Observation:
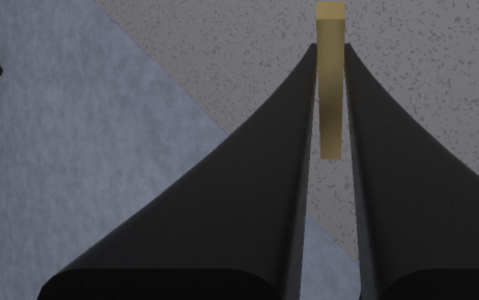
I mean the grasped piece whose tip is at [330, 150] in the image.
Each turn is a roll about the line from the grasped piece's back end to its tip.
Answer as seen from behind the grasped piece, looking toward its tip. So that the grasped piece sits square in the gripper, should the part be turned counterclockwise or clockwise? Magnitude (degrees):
0°
